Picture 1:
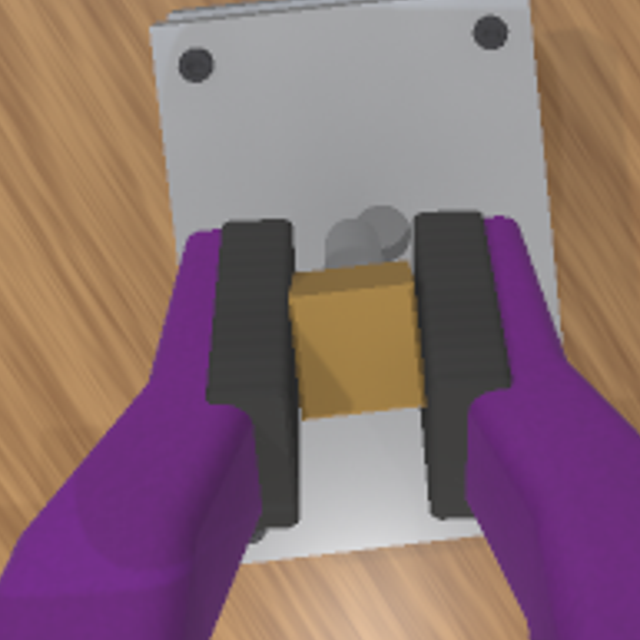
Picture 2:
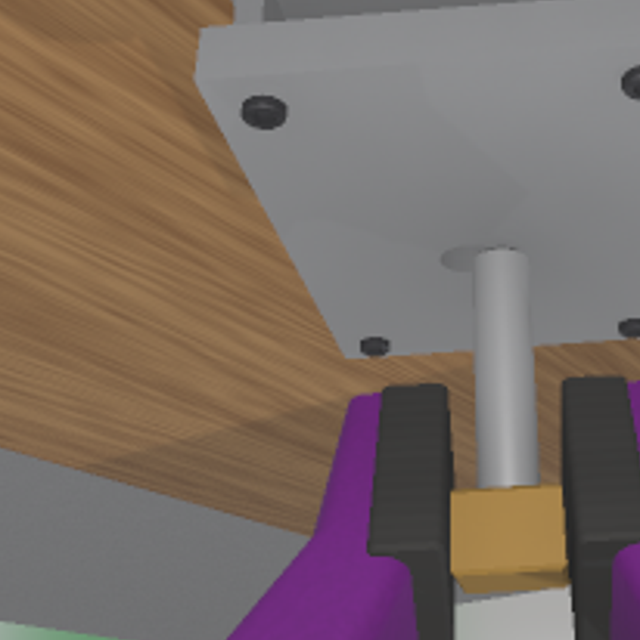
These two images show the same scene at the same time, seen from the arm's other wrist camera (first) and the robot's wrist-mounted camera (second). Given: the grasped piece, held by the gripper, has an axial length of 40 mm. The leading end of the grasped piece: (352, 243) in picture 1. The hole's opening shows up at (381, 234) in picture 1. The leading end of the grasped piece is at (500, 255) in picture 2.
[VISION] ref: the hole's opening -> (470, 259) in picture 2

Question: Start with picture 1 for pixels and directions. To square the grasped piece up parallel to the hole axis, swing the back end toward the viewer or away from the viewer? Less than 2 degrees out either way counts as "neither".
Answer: neither
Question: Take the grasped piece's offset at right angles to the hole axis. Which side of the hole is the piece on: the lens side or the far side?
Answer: the far side
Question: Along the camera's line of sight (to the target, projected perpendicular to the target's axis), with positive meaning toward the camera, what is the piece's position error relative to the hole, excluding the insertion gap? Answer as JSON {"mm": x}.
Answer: {"mm": -0.9}
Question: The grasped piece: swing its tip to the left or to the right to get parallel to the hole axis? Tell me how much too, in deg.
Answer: 0 degrees
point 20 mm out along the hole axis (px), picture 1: (387, 283)
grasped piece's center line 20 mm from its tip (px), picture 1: (354, 290)
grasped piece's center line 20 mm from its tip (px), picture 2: (505, 406)
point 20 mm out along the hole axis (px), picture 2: (474, 407)
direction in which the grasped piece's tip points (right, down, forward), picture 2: [-0.05, -0.86, 0.51]
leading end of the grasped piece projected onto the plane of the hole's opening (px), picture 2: (500, 254)
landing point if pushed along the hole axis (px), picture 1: (352, 243)
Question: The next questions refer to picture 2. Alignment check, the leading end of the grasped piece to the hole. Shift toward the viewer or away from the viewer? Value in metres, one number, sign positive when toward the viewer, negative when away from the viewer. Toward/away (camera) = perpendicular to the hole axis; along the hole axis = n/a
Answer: -0.0011
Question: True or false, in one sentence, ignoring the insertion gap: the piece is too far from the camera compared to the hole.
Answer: False, it is not too far from the camera.
